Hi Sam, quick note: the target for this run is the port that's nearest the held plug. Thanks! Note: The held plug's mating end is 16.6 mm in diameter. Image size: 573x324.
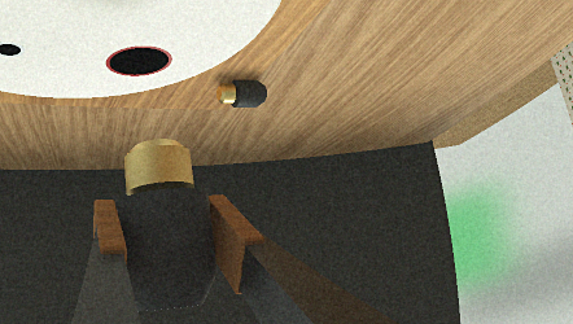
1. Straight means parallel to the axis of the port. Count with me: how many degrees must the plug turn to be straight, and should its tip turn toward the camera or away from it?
3 degrees, toward the camera.
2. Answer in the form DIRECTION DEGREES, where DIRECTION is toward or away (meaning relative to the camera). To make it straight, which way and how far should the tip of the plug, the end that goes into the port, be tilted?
toward 3
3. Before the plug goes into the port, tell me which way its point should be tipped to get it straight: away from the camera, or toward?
Toward
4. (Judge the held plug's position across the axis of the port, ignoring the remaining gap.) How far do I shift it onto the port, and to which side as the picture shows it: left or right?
3.0 mm to the left
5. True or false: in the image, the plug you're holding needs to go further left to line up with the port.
True
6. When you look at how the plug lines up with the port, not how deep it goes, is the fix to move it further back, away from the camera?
Yes
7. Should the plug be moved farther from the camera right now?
Yes
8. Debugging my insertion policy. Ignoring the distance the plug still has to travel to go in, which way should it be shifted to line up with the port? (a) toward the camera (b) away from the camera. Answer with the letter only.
b
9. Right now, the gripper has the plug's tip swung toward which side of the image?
Left
